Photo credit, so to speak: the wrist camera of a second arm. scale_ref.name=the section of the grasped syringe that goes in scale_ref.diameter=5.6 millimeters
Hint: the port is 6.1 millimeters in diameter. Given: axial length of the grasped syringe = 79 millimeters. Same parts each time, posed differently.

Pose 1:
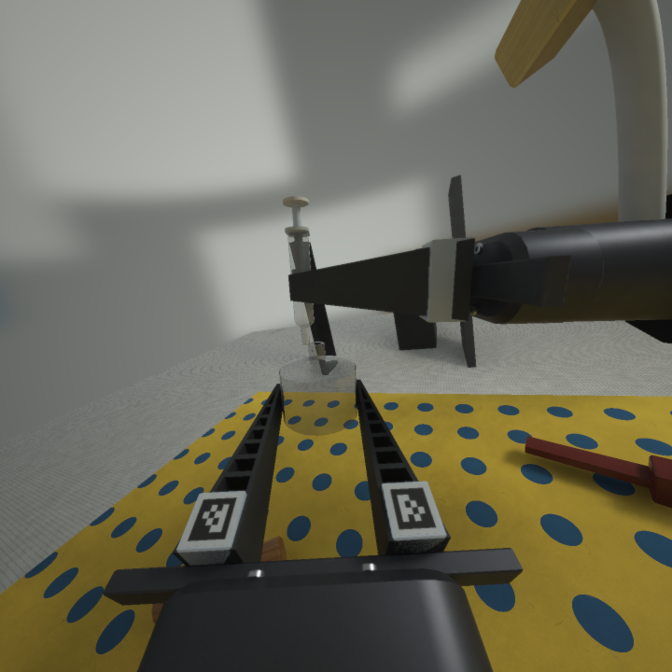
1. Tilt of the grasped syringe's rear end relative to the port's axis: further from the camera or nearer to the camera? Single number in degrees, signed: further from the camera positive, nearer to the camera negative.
-1
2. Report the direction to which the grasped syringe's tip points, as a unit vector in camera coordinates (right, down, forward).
[0.05, 0.97, 0.22]

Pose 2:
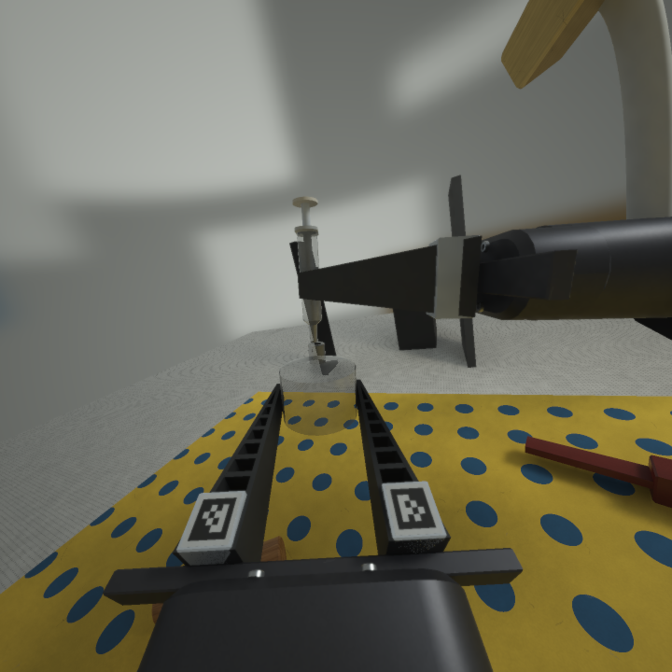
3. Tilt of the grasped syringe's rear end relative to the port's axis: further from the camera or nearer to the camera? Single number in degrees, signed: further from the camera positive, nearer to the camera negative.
0
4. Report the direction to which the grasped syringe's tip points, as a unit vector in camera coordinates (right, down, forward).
[0.05, 0.98, 0.21]

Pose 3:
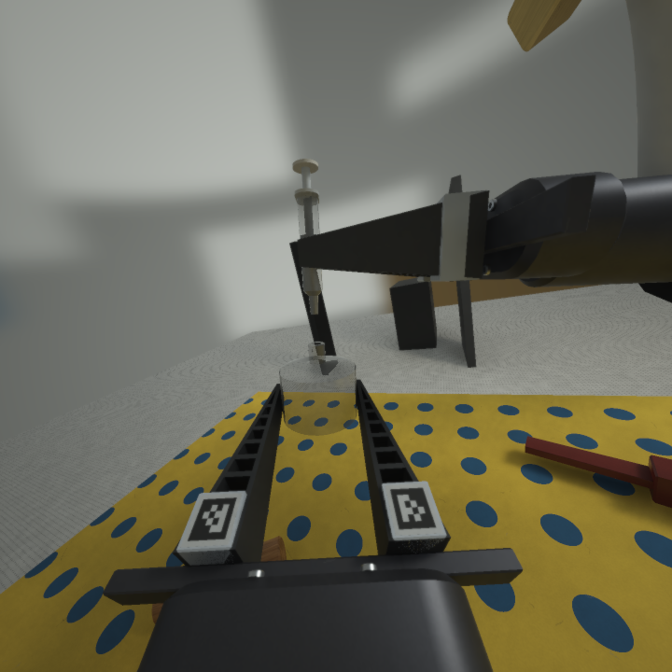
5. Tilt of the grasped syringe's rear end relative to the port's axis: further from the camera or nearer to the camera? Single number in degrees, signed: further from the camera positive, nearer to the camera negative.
0
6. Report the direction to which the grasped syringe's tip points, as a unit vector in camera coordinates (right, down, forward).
[0.05, 0.98, 0.21]
